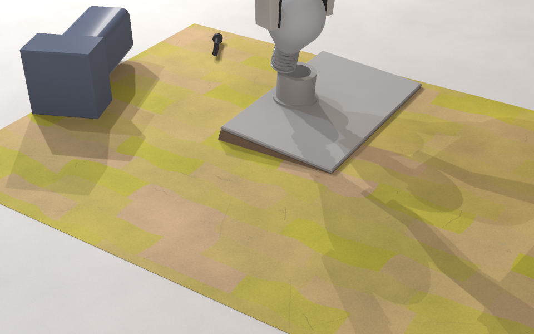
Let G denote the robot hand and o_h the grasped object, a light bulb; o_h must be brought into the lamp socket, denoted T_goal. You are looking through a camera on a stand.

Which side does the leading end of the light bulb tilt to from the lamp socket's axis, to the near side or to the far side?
far side
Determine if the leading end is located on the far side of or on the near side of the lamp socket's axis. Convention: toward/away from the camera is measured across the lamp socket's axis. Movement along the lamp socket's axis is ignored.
far side
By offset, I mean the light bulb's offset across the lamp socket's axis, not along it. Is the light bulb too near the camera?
No
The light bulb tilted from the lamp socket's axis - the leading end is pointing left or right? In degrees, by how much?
8° left
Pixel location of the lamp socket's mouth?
(297, 71)
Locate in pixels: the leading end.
(283, 65)
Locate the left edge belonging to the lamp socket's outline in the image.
(283, 70)
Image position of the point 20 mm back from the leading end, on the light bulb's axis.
(289, 40)
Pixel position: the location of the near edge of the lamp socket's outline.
(296, 77)
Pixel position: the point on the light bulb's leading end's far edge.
(283, 58)
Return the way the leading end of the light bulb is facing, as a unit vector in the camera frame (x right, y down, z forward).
[-0.18, 0.71, 0.68]
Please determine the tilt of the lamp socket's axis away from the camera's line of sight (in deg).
61
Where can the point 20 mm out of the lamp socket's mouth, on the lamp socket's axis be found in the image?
(299, 43)
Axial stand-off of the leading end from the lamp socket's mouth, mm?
1.7 mm
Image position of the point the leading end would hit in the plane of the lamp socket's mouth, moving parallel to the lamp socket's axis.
(282, 68)
